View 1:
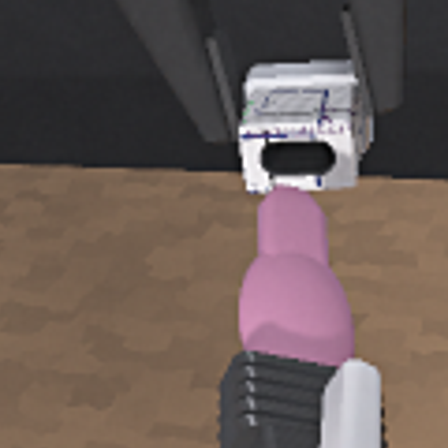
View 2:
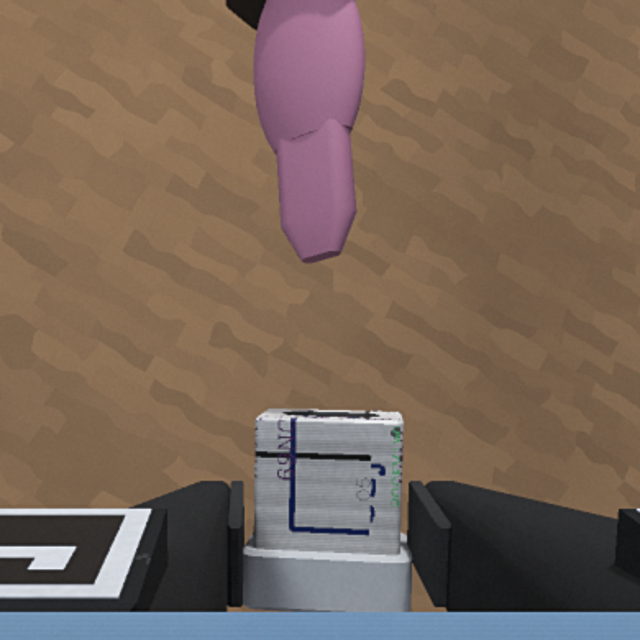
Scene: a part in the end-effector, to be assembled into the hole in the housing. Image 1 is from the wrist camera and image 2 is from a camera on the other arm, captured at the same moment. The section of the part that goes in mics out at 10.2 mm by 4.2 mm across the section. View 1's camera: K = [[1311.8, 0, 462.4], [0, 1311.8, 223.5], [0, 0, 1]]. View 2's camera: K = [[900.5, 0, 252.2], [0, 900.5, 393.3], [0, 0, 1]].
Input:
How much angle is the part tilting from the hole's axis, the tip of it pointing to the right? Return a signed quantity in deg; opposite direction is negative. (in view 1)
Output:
-10
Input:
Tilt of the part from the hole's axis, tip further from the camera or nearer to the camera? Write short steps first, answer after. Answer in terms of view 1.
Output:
If it were straight, the part would be seen about 28° from end-on
It's seen about 42° from end-on
Its back end leans 42 - 28 = 14° further from the camera, so its tip points nearer to the camera
Answer: Nearer
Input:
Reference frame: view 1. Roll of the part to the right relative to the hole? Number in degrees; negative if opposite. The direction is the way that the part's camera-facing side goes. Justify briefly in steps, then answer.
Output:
Across its tip, its midline runs from [274, 187] to [307, 195]
Matched to the hole, that would run from [273, 193] to [308, 189]
So it's rolled about 27° to the right
Answer: 27
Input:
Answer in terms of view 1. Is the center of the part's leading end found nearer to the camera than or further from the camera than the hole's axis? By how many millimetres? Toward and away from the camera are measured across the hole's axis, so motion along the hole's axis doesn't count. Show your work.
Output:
View 1: tip at [290, 191], hole at [297, 158]
View 2: tip at [320, 257], hole at [330, 414]
Let g be the gap along the axis, d the offset away from view 1's camera, and s the offset to the right in view 1
s ≈ 0.2 mm
In view 1 it looks 5.0 mm out along the axis: 0.44 g + 0.9 d = 5.0
In view 2 it looks 19.3 mm out along the axis: 1.0 g + 0.09 d + 0.03 s = 19.3
Solving: g = 19.7 mm, d = -4.1 mm
Answer: Nearer, 4.1 mm
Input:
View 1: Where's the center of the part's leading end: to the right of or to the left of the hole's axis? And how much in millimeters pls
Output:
Right, 0.2 mm
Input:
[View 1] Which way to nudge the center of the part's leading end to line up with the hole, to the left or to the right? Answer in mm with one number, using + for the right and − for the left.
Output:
-0.2
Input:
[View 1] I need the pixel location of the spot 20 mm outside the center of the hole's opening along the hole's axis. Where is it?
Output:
[284, 215]
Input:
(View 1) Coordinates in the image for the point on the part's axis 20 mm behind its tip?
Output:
[295, 288]
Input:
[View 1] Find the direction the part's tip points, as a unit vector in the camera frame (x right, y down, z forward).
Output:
[-0.13, -0.69, 0.72]
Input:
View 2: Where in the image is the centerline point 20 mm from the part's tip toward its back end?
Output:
[310, 109]
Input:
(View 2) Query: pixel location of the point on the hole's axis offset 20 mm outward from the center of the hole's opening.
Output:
[333, 257]
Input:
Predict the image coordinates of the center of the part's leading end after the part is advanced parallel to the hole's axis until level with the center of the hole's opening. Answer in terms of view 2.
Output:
[317, 416]
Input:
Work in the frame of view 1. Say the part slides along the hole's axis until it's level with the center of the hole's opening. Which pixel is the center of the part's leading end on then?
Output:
[303, 136]
